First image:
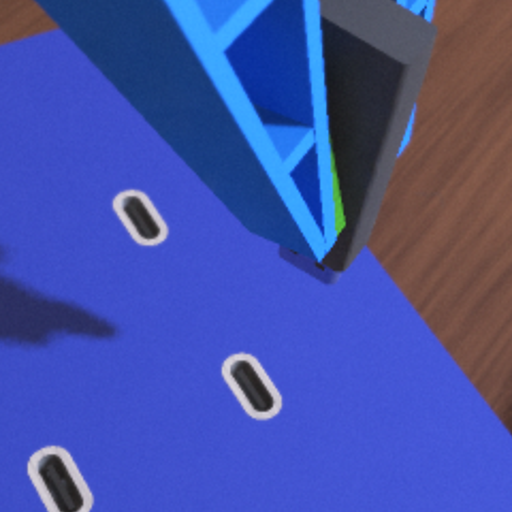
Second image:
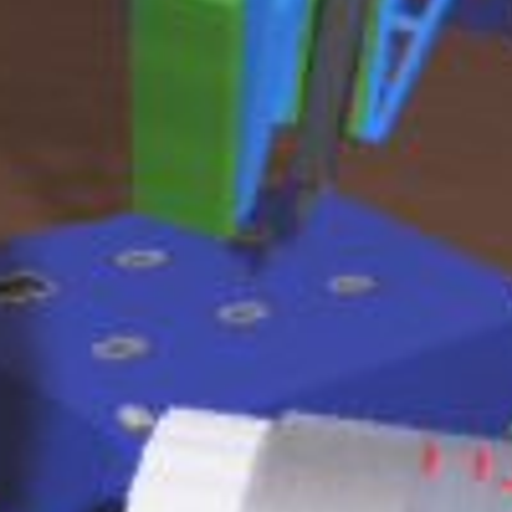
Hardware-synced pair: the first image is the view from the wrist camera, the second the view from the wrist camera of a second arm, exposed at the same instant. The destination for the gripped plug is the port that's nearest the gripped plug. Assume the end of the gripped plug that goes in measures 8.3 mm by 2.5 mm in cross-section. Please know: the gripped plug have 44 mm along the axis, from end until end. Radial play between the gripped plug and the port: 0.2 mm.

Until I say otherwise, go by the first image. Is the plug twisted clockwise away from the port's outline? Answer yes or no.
No
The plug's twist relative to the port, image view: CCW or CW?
CCW
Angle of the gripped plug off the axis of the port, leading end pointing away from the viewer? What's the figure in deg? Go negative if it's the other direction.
3
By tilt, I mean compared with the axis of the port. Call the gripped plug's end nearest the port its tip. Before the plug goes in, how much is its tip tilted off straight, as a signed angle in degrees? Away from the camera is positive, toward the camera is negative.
+3°
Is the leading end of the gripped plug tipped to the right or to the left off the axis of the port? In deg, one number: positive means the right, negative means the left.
-4
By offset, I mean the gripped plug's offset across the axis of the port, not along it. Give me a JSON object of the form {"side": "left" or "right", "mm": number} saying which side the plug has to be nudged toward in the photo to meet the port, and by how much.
{"side": "left", "mm": 5.8}
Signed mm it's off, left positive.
-5.8 mm
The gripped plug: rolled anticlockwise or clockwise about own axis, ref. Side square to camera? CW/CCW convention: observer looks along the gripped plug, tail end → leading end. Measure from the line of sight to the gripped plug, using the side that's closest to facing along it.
clockwise
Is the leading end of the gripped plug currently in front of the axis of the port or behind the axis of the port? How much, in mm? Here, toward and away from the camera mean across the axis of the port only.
4.3 mm behind
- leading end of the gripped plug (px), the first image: x=308, y=265
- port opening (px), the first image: x=251, y=386
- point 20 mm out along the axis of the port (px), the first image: x=256, y=304
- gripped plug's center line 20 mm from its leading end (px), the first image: x=334, y=169
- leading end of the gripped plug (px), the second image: x=303, y=211
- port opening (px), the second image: x=243, y=312
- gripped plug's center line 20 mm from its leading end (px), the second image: x=325, y=105
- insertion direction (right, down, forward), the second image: [-0.21, 0.83, 0.51]
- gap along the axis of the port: 22.9 mm
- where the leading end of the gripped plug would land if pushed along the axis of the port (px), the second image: x=275, y=328
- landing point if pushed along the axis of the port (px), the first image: x=297, y=359
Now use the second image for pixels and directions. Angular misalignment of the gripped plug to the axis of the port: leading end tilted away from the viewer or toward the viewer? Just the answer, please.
away
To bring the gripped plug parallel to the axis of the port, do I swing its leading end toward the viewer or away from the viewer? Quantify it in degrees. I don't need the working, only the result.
5 degrees toward
